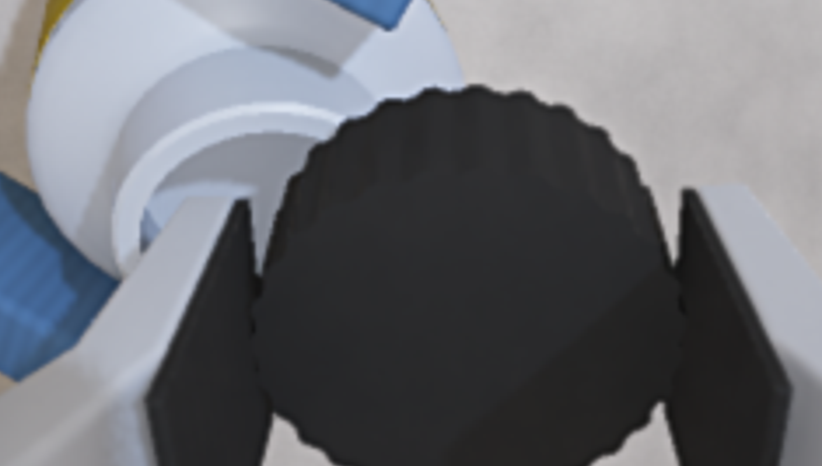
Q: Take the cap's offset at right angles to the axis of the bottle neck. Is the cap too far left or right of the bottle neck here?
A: right

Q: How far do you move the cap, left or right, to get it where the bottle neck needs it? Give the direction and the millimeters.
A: 17.4 mm left

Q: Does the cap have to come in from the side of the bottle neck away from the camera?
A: Yes

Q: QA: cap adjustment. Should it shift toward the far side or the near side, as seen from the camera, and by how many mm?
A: Near side, 5.1 mm

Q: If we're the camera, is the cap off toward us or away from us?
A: away from us

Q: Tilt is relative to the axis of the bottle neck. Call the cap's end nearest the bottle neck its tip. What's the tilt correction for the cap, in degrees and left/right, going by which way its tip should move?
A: 13° left

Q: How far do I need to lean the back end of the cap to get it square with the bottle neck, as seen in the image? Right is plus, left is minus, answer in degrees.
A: 13°

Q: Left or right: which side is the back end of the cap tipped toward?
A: Left

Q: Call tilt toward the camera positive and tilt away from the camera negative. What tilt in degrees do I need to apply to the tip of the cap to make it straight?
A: +7°
